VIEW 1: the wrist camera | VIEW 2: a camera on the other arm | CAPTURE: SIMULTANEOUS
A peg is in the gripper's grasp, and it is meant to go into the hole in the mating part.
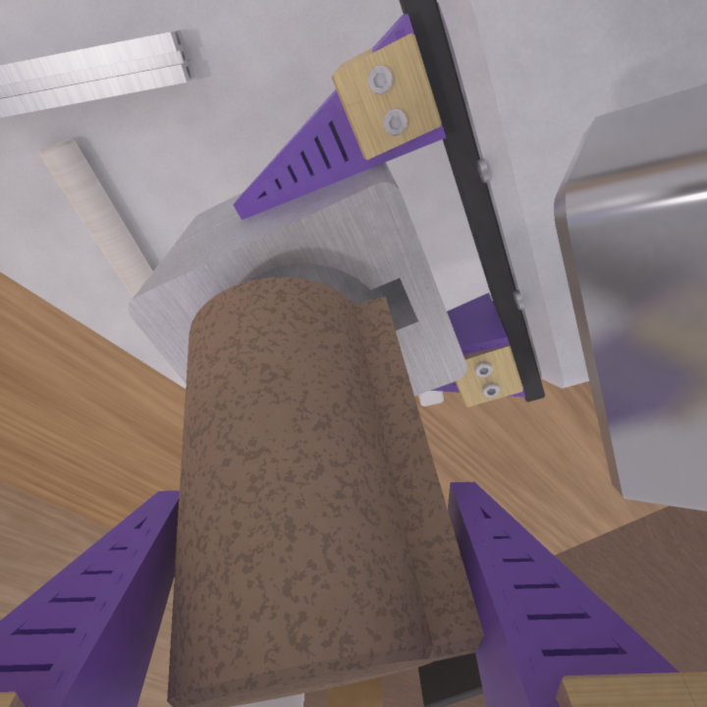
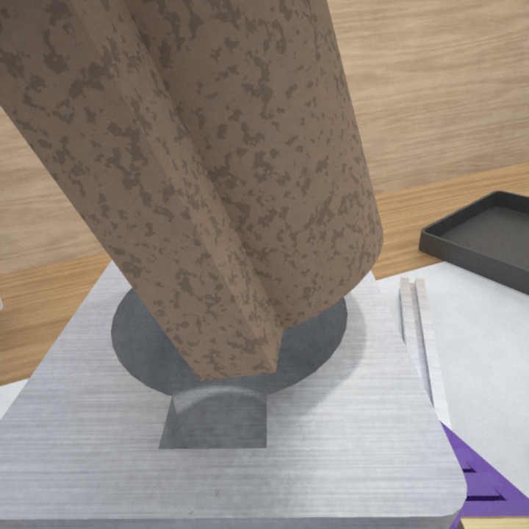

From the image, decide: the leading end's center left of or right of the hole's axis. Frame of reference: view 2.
Right

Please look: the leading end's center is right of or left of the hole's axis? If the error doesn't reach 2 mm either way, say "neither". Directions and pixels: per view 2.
Right

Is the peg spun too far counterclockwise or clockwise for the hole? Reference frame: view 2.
Clockwise

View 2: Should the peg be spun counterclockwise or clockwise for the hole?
Counterclockwise

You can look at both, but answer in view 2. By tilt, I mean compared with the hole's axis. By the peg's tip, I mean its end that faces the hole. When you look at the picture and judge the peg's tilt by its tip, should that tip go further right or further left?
The tip should go further left.

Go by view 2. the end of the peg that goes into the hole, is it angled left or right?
right

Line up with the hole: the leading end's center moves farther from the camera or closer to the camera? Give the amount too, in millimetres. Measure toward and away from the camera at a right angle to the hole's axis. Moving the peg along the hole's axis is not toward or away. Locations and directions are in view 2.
Closer, 2.5 mm

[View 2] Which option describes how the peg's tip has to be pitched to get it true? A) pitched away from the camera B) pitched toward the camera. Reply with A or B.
A

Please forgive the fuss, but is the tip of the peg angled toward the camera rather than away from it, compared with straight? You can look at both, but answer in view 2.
Yes
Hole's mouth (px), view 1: (307, 342)
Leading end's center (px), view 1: (279, 336)
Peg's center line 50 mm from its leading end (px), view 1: (301, 583)
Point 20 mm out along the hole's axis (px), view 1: (304, 395)
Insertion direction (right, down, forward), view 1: [-0.05, -0.55, 0.83]
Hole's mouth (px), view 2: (231, 303)
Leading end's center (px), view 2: (273, 263)
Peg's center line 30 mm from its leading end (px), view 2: (190, 79)
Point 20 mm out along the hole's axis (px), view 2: (220, 193)
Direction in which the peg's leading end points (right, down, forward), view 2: [0.37, 0.79, 0.48]
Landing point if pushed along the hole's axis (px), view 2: (273, 292)
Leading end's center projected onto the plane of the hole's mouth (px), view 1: (281, 322)

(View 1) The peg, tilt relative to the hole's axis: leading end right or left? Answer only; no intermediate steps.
Left

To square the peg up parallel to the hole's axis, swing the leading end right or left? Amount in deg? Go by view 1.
Right, 10°
